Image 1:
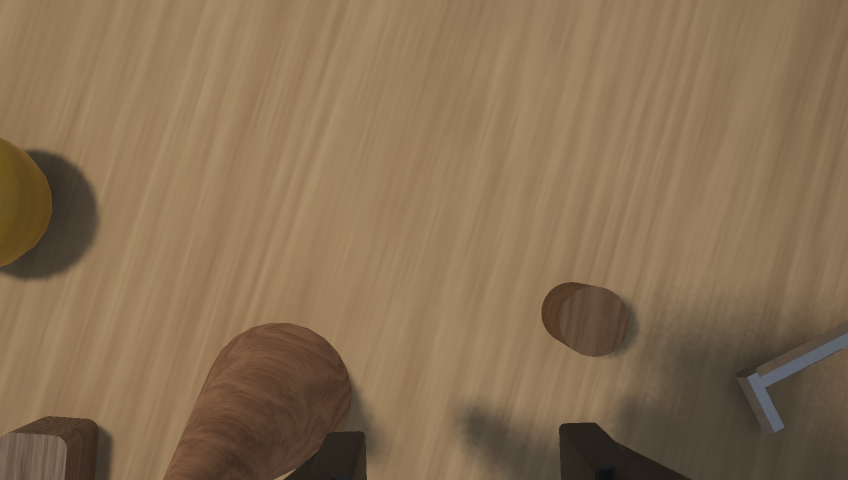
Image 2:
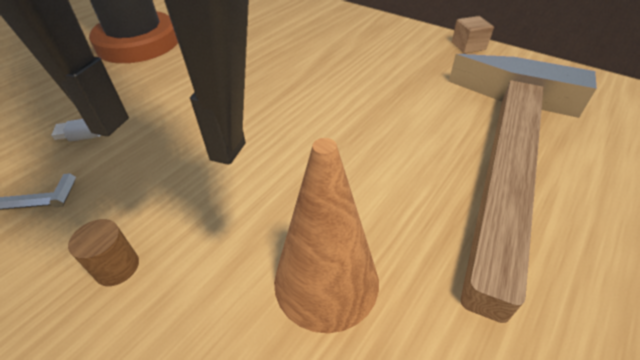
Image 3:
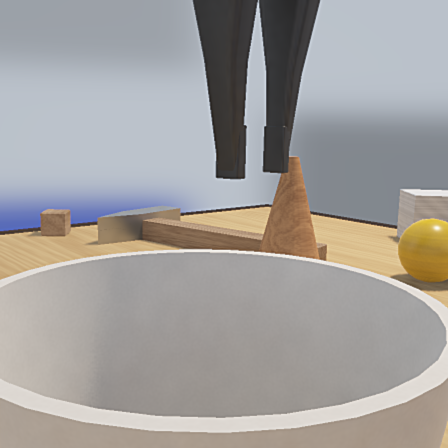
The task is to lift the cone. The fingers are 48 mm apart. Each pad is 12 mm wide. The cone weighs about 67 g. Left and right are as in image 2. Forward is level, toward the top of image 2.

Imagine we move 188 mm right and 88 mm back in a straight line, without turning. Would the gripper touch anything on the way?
Yes.
